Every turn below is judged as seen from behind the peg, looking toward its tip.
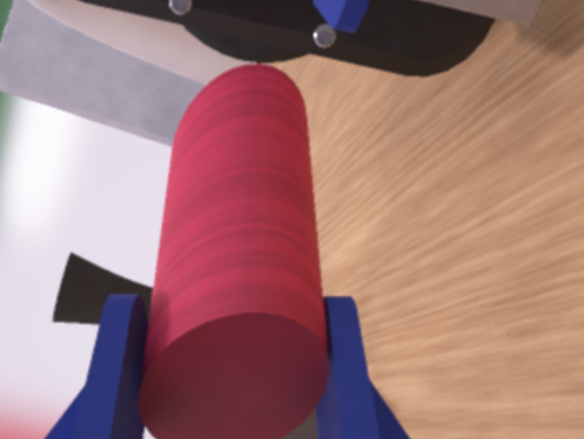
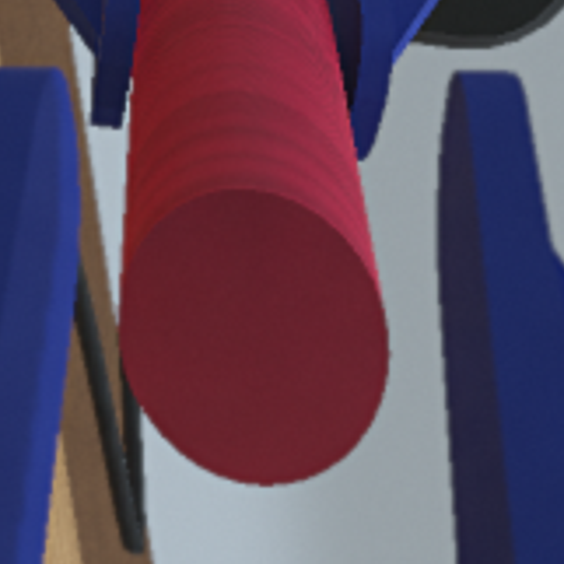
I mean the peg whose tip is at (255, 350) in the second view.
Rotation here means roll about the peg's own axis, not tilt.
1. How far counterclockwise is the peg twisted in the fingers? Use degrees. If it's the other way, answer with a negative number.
-19.5
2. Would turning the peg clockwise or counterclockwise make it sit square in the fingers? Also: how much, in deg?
19.5° counterclockwise
